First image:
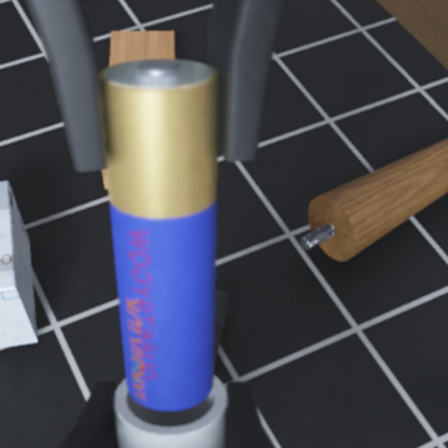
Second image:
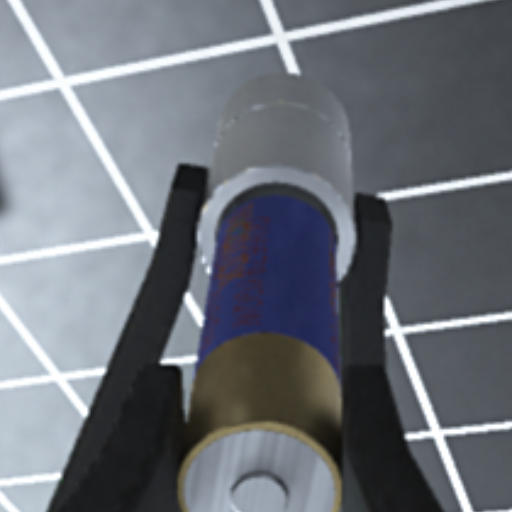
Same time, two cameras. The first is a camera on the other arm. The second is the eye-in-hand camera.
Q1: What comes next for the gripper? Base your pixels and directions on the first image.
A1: It's lined up and straight, so slide it straight in.
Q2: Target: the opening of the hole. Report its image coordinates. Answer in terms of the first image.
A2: (170, 396)
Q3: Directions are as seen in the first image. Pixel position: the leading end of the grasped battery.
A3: (170, 382)
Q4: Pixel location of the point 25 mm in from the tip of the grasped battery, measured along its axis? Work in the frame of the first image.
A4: (167, 294)
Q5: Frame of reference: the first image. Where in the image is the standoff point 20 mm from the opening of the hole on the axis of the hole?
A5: (168, 329)
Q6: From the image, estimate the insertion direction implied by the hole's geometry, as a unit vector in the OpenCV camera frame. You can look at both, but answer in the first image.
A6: [0.00, 0.78, 0.63]
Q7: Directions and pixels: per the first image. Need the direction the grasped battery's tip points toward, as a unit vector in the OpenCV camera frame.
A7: [0.00, 0.78, 0.63]
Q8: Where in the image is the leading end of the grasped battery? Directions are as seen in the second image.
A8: (276, 250)
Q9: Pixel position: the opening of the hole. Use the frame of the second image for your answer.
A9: (276, 239)
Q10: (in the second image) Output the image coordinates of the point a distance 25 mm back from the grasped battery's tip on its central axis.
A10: (271, 319)
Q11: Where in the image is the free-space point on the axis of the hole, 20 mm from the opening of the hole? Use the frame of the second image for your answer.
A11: (273, 292)
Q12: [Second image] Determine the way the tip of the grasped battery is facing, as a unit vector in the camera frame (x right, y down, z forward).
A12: [0.00, -0.50, 0.87]
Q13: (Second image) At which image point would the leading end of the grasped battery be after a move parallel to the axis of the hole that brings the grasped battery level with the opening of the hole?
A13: (276, 239)
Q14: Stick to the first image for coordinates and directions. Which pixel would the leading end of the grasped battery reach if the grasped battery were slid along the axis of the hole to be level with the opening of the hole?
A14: (170, 396)
